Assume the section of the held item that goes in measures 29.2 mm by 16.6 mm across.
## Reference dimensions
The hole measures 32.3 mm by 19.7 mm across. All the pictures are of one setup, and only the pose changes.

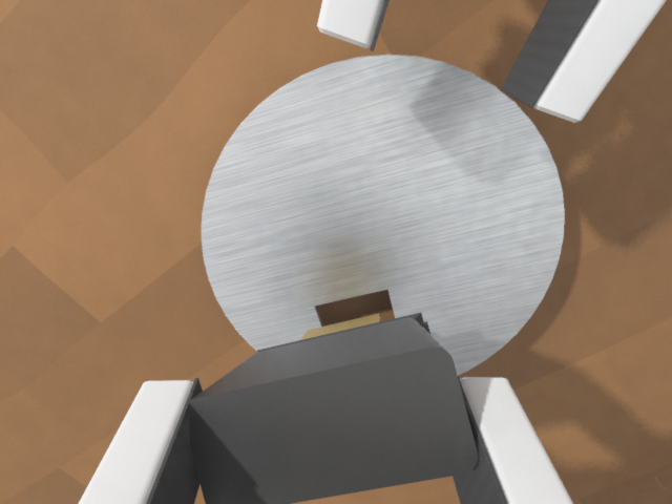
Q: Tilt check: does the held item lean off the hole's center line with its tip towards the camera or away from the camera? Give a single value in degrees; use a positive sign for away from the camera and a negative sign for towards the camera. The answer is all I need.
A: 21
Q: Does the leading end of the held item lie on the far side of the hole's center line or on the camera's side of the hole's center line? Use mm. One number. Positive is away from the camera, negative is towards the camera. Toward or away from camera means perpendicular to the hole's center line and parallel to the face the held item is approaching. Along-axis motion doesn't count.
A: 2.0
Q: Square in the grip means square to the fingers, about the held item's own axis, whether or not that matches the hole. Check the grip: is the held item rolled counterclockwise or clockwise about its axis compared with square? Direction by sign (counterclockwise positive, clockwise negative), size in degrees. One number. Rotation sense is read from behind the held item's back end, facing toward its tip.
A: 15
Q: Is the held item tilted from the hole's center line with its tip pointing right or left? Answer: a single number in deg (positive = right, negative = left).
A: 4
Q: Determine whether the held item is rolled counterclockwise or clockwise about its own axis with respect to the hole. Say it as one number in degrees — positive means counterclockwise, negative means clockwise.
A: 1
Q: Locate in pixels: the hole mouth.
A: [356, 316]
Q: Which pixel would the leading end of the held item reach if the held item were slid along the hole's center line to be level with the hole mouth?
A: [347, 320]
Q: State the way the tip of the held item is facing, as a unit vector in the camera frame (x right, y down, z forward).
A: [0.12, -0.03, 0.99]

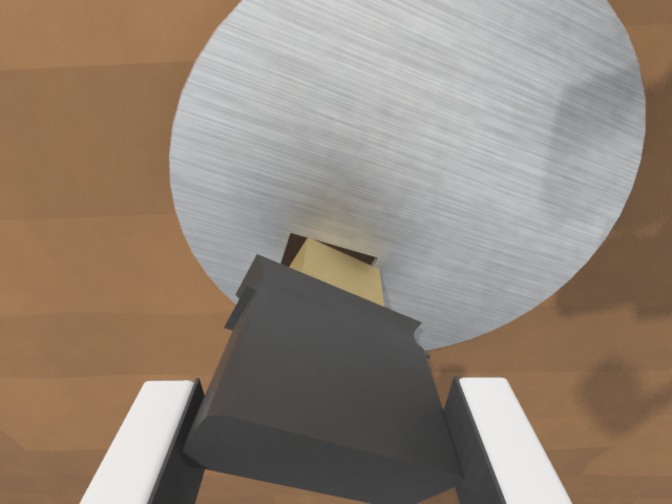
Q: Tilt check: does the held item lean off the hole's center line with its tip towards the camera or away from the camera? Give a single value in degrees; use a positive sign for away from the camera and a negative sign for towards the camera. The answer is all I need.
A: 0
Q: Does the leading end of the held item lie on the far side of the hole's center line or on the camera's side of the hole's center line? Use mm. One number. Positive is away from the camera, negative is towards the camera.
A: 0.8
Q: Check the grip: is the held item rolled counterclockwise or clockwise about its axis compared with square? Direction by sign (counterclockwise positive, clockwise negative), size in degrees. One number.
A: -28
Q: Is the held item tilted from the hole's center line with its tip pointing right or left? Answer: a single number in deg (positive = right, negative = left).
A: 0
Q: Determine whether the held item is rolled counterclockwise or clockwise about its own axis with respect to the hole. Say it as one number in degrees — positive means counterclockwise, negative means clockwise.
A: -10
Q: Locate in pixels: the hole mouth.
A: [326, 265]
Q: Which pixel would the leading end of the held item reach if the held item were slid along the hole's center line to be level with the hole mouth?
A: [333, 267]
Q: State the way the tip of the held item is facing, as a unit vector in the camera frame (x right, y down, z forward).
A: [0.02, -0.62, 0.79]

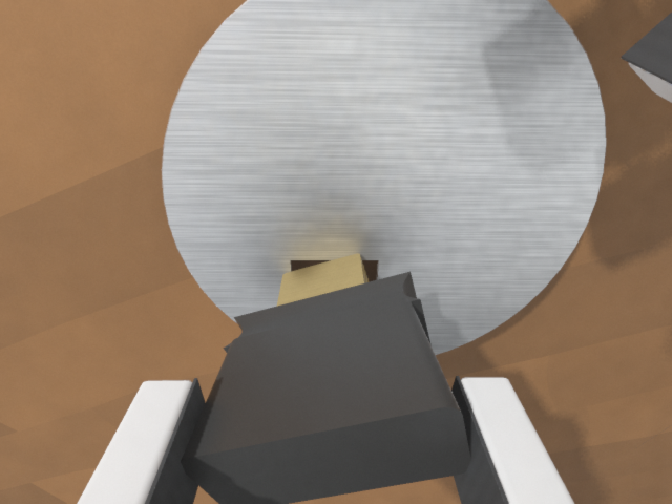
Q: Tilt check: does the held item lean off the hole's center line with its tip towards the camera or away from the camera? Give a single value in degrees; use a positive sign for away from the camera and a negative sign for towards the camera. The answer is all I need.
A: 0
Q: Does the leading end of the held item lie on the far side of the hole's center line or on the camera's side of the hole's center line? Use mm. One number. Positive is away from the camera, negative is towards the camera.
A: -1.3
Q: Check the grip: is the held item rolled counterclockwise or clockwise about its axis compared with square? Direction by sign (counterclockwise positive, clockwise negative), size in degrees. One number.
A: 18
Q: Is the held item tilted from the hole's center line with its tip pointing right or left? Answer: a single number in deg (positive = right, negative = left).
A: 0
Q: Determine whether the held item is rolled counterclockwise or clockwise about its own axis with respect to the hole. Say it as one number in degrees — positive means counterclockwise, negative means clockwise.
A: 18
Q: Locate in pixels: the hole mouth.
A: [334, 282]
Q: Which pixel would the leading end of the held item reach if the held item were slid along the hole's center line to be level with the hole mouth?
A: [327, 279]
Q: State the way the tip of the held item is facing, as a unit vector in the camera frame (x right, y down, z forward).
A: [-0.02, -0.53, 0.85]

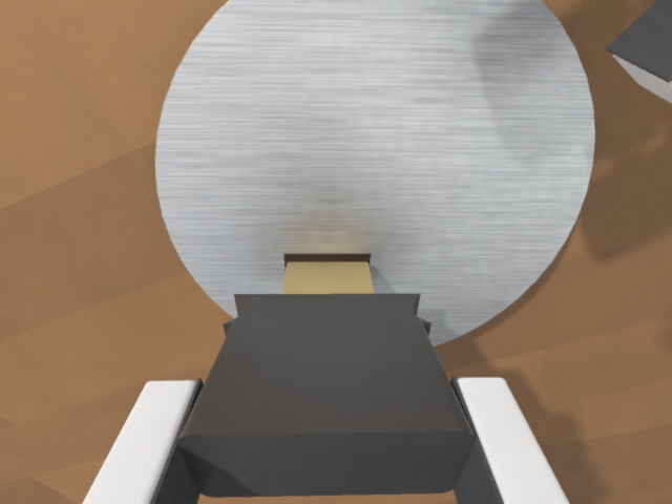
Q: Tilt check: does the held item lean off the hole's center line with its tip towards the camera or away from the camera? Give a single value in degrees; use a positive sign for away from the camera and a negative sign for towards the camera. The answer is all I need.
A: 0
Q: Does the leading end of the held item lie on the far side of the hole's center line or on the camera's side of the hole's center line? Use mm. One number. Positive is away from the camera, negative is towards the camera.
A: 0.0
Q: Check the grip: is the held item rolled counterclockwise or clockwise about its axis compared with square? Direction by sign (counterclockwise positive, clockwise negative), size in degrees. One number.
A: 0
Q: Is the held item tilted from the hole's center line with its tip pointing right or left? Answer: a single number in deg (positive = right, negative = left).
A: 0
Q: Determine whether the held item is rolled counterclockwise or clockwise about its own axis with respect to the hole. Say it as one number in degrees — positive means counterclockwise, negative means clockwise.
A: 0
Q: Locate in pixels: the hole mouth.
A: [327, 275]
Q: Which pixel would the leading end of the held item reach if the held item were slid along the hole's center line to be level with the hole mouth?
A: [327, 275]
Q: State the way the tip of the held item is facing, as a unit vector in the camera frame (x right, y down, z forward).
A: [-0.02, -0.53, 0.85]

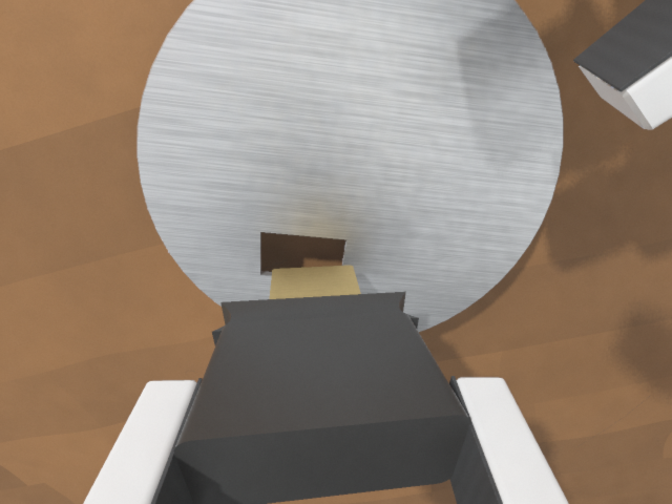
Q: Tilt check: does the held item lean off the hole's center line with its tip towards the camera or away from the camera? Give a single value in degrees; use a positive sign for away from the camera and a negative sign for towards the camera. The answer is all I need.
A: 3
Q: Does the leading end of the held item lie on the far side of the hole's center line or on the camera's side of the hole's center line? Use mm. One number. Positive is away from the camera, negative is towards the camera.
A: 6.1
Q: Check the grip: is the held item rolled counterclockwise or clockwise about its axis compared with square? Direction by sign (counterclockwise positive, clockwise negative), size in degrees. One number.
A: 0
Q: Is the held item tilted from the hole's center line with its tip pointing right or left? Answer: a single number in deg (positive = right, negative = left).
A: -5
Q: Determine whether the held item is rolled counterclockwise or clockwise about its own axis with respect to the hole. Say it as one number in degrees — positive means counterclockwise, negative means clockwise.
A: 6
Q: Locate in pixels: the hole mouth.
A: [302, 257]
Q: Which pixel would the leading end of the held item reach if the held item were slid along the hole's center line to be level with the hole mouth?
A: [314, 271]
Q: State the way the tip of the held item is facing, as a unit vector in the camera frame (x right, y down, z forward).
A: [-0.11, -0.49, 0.87]

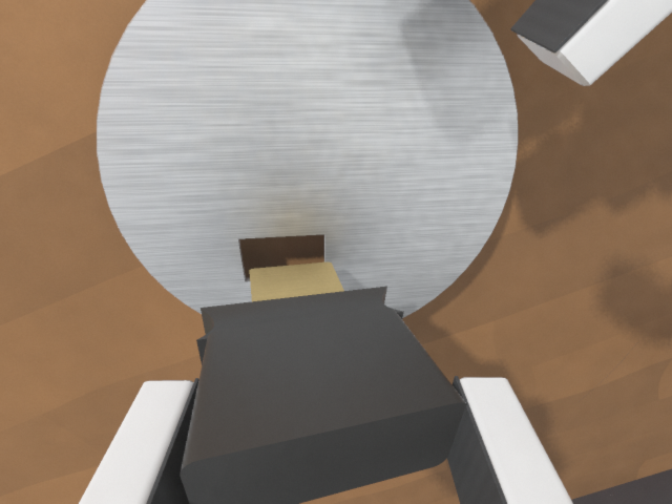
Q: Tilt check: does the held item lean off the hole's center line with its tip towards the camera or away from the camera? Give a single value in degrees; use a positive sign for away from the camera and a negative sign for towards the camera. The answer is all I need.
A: 1
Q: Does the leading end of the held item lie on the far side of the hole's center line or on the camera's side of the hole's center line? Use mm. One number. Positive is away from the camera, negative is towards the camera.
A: 4.0
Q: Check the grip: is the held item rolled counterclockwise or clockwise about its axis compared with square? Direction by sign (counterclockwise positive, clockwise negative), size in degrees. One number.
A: -3
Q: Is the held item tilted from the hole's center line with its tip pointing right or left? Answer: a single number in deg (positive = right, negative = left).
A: -7
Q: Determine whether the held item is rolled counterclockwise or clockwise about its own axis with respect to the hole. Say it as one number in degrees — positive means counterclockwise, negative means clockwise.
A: -3
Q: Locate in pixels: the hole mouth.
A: [283, 258]
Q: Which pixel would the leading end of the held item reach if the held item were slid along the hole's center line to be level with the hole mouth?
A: [290, 267]
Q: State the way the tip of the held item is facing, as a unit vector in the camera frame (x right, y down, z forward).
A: [-0.26, -0.51, 0.82]

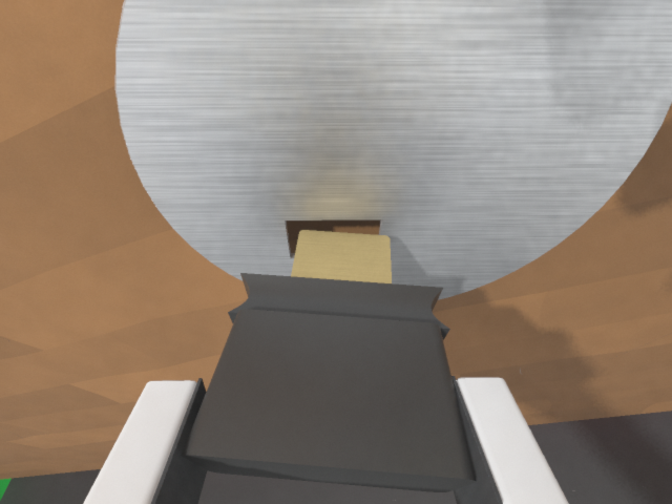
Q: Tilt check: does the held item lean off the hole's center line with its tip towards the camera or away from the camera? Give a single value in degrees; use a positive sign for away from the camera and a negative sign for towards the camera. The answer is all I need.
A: 0
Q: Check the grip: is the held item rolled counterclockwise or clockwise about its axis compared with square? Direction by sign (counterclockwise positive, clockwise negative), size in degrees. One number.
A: 0
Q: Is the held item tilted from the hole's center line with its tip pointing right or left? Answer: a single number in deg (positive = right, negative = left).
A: 5
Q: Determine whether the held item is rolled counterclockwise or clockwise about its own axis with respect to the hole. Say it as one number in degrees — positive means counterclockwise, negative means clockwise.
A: -1
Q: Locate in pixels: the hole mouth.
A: [333, 240]
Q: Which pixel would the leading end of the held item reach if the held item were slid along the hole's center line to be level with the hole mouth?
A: [343, 240]
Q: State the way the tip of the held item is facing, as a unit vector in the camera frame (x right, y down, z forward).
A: [0.07, -0.76, 0.64]

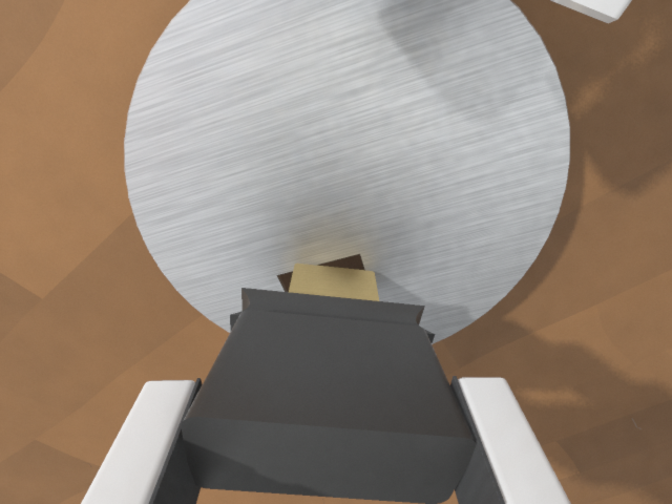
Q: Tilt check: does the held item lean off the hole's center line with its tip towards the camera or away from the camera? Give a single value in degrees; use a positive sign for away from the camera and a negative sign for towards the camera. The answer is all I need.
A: 2
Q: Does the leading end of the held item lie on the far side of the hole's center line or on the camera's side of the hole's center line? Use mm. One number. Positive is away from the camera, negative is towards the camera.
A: -0.9
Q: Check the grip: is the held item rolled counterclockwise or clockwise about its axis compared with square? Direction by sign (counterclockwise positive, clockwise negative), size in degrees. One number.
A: -6
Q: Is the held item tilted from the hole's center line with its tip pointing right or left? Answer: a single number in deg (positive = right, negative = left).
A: 1
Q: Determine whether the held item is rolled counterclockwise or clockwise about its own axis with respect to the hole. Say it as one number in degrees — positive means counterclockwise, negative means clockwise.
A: -23
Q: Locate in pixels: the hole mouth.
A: [325, 285]
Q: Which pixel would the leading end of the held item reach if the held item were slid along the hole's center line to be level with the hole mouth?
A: [332, 283]
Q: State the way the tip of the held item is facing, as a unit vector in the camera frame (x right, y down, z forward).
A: [0.01, -0.49, 0.87]
